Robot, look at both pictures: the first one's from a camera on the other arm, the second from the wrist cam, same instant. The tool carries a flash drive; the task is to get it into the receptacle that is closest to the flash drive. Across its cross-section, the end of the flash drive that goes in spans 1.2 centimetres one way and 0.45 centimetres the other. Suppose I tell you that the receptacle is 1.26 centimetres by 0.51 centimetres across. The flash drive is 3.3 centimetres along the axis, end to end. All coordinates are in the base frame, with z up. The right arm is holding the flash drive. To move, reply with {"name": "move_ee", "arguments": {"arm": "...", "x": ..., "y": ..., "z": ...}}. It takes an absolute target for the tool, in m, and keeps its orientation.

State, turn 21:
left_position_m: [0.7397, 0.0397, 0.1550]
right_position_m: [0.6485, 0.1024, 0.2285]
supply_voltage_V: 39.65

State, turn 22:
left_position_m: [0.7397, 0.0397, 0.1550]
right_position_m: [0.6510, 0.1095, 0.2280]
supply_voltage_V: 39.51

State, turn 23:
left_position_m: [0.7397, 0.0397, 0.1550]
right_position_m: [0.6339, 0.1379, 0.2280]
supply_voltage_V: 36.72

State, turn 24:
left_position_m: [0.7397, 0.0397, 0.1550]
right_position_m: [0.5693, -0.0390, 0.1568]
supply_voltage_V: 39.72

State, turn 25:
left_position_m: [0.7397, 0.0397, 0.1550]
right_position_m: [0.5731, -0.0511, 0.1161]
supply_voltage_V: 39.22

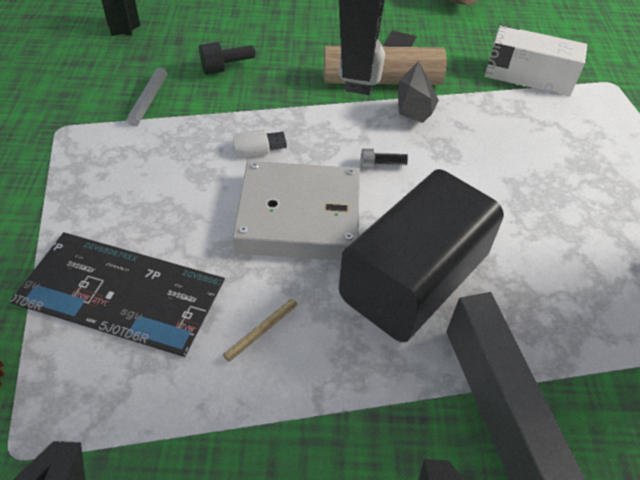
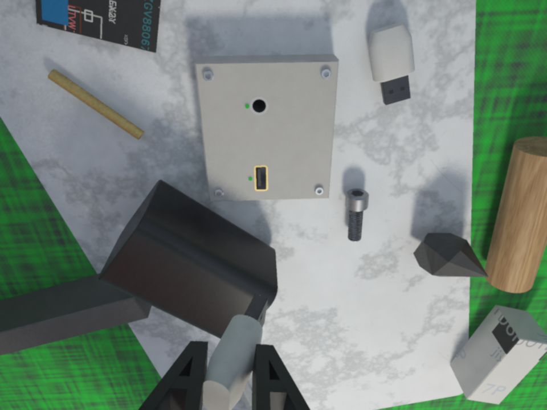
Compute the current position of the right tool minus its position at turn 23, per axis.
[-0.0608, -0.1890, -0.1119]

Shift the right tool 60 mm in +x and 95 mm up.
{"name": "move_ee", "arguments": {"arm": "right", "x": 0.6331, "y": -0.0511, "z": 0.2111}}

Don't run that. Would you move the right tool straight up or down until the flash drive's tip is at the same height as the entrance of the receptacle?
{"name": "move_ee", "arguments": {"arm": "right", "x": 0.5731, "y": -0.0511, "z": 0.0332}}

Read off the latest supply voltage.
39.22 V
